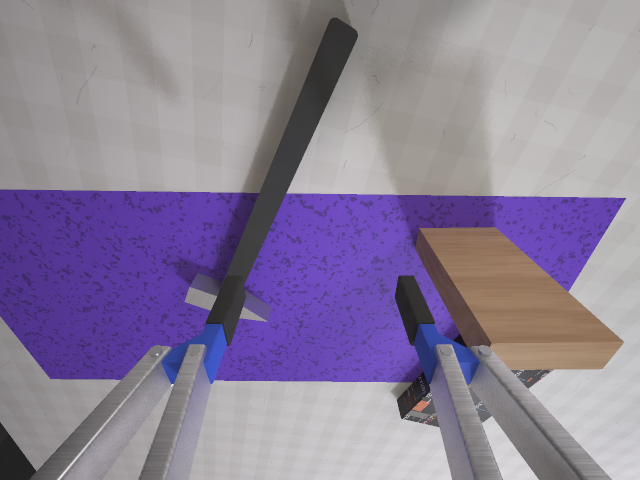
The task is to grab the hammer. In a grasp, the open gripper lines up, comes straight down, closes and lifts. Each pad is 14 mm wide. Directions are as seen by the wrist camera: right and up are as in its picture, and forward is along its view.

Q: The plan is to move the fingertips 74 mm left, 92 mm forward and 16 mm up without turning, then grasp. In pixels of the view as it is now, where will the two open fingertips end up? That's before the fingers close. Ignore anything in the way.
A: [188, 251] and [283, 251]

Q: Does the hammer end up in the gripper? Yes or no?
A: Yes

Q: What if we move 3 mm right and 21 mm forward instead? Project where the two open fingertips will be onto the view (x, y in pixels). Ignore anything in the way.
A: [258, 281] and [391, 281]

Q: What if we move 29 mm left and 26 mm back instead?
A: [166, 296] and [348, 296]

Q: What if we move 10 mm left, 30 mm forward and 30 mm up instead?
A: [242, 233] and [368, 233]

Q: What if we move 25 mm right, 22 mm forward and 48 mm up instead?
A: [293, 204] and [426, 204]

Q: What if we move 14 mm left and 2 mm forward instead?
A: [220, 286] and [370, 286]

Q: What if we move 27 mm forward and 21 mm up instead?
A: [255, 248] and [384, 248]

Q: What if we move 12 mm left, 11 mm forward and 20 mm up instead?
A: [230, 249] and [371, 249]

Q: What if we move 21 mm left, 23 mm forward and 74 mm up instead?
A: [221, 165] and [353, 165]
